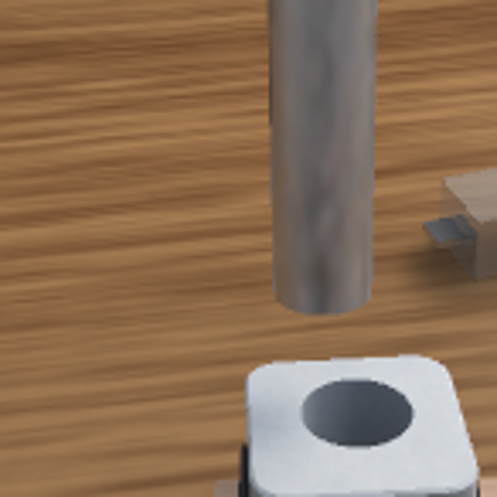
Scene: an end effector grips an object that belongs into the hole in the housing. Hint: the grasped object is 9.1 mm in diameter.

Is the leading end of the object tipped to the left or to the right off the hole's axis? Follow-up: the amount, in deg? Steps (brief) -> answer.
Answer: Leading end at [322, 291]
20 mm back along its center line: [322, 83]
If it were straight, that would be at [320, 89]
The difference has a component of 1.2 px to the right
At about 11.82 px/mm, that's 1.2 / 11.82 = 0.1 mm
Its back end leans asin(0.1 / 20) = 0° that way
Answer: 0°

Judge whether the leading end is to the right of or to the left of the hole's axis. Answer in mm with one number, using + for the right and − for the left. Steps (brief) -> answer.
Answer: Leading end at [322, 291], hole at [356, 412]
Gap along the axis ≈ 11.5 mm
Pushed straight in, it lands at [323, 392]
Its miss has a component of 33.6 px to the left
Scale that way ≈ 10.47 px/mm
Offset = 33.6 / 10.47 = 3.2 mm
Answer: -3.2

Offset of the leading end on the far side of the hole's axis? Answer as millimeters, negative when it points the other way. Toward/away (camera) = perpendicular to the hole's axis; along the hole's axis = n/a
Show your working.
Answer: Leading end at [322, 291], hole at [356, 412]
Gap along the axis ≈ 11.5 mm
Pushed straight in, it lands at [323, 392]
Its miss has a component of 19.0 px further from the camera
Scale that way ≈ 6.28 px/mm
Offset = 19.0 / 6.28 = 3.0 mm
Answer: 3.0

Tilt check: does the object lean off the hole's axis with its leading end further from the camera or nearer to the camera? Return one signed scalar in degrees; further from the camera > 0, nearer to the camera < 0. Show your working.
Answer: If it were straight, the object would be seen about 59° from end-on
It's seen about 62° from end-on
Its back end leans 62 - 59 = 3° further from the camera, so its leading end points nearer to the camera
Answer: -3

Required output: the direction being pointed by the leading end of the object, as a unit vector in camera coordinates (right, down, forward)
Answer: [0.02, 0.90, 0.43]

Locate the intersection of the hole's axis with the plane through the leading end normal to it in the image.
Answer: [357, 309]
